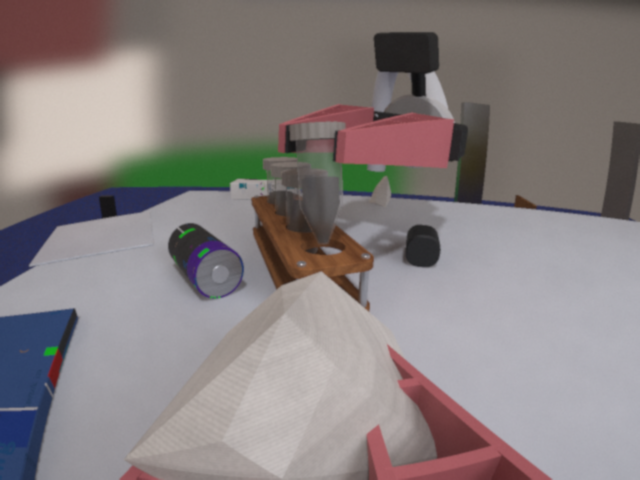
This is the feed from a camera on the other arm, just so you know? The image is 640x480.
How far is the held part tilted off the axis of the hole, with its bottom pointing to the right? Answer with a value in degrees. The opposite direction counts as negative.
3
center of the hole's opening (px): (323, 246)
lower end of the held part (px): (323, 243)
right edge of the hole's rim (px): (345, 246)
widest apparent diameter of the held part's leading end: 11 px
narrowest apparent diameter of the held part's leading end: 3 px
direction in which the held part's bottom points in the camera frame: [0.05, 0.96, 0.26]
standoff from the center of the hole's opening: 1.5 mm
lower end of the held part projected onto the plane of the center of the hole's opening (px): (323, 245)
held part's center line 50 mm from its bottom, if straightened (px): (324, 153)
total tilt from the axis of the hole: 6°
